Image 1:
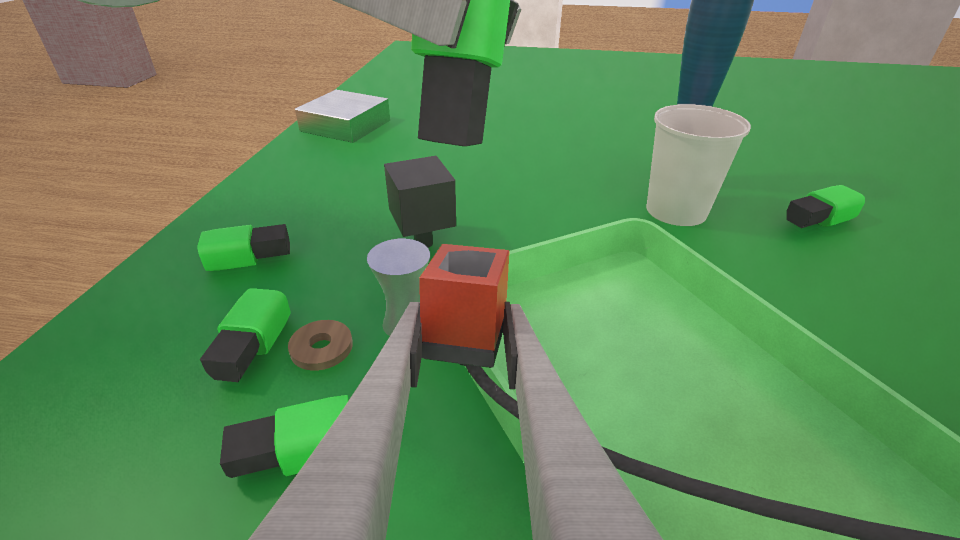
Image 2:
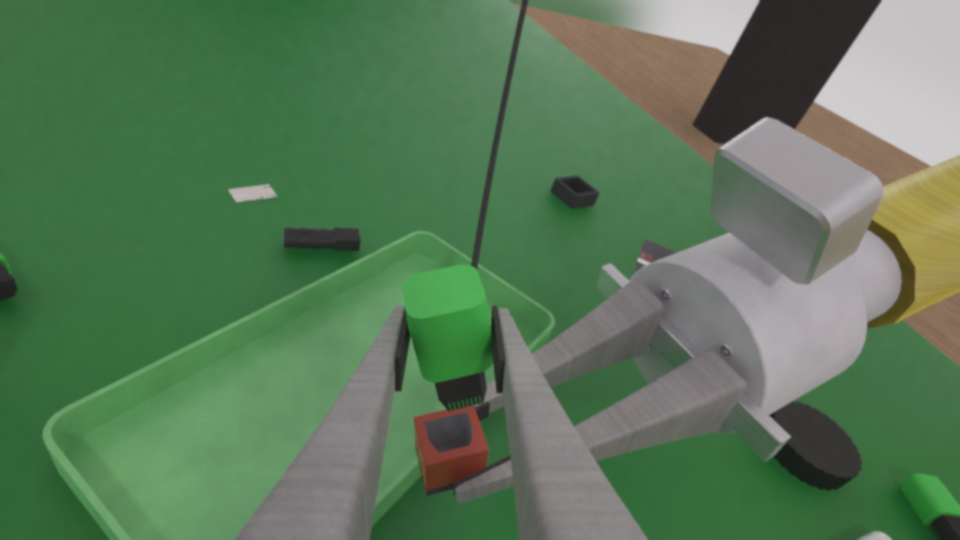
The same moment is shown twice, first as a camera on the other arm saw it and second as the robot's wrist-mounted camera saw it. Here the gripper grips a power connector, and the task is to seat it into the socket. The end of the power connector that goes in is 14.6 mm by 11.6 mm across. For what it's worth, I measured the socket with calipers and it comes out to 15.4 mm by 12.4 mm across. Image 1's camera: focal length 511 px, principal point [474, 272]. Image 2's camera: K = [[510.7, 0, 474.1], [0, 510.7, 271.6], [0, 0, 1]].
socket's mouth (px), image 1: [467, 262]
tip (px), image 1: [449, 141]
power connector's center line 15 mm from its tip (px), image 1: [457, 70]
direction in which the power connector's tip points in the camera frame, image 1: [-0.12, 0.94, 0.31]
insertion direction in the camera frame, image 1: [-0.03, 0.91, 0.42]
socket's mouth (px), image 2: [450, 432]
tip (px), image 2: [462, 391]
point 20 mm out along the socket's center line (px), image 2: [451, 399]
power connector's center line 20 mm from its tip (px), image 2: [453, 347]
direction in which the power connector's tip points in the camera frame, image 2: [0.10, 0.75, 0.66]
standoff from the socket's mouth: 30 mm
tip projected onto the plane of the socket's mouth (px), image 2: [459, 442]
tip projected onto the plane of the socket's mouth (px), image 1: [449, 263]
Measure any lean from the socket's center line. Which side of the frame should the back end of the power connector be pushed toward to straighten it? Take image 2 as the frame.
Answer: Right
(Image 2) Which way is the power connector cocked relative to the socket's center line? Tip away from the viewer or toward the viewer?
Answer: toward
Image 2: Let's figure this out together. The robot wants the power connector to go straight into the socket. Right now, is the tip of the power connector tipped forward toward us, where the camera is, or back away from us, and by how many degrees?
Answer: Forward toward us, 2 degrees.
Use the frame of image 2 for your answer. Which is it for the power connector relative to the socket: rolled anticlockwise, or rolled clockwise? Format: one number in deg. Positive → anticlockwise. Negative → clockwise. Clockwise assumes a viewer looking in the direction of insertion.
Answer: -4
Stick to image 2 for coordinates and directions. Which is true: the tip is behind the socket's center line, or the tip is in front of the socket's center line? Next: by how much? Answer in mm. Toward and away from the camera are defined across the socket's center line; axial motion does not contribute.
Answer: 3 mm in front
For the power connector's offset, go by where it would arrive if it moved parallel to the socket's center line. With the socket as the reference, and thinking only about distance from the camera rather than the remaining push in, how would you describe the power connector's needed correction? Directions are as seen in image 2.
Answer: Further from the camera
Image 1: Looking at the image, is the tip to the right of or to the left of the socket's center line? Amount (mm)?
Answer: 5 mm left
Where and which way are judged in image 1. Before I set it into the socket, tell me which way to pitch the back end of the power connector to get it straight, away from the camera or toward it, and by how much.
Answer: Toward the camera by 7°
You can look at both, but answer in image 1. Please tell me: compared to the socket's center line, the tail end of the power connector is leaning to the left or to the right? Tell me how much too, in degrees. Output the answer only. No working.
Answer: 6° right
